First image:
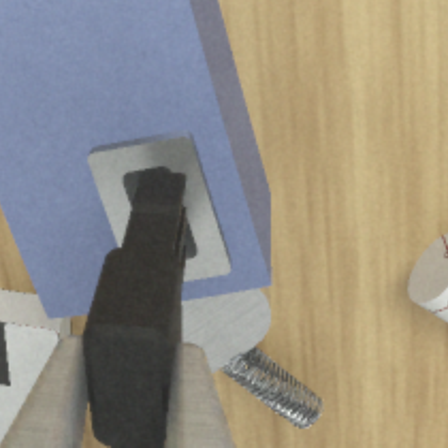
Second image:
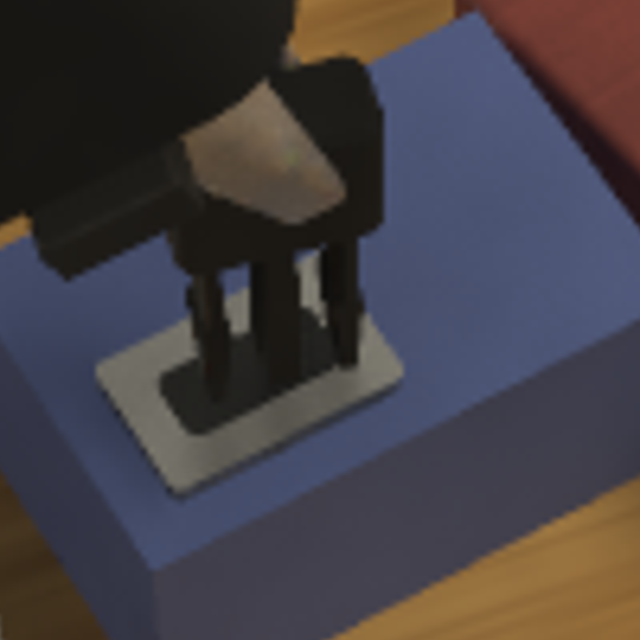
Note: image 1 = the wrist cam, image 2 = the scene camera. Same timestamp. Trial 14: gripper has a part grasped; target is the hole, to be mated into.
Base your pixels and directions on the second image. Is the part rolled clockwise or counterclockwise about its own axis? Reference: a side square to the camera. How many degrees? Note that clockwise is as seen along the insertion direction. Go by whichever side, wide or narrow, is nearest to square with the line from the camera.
Counterclockwise, 14°
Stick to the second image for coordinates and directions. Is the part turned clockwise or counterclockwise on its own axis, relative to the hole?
Clockwise
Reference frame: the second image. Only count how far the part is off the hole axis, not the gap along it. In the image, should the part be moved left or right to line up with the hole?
Left
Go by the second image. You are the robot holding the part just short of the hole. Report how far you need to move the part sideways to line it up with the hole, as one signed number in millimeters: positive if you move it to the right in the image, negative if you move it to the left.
-2.8 mm
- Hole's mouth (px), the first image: (160, 216)
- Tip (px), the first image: (164, 213)
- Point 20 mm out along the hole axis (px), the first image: (146, 284)
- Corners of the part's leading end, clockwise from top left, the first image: (141, 171), (186, 173), (187, 253), (144, 251)
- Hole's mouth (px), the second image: (249, 370)
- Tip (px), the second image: (276, 357)
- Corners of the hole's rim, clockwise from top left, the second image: (150, 379), (306, 300), (348, 361), (192, 441)
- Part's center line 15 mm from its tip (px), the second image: (273, 279)
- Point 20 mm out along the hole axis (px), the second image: (245, 267)
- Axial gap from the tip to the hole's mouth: 3.2 mm
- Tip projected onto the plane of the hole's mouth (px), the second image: (276, 373)
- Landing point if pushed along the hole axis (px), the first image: (166, 203)
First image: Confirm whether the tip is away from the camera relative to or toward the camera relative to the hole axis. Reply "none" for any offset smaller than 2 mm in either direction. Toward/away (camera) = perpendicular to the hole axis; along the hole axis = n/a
Toward
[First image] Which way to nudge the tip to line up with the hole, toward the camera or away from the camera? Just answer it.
Away
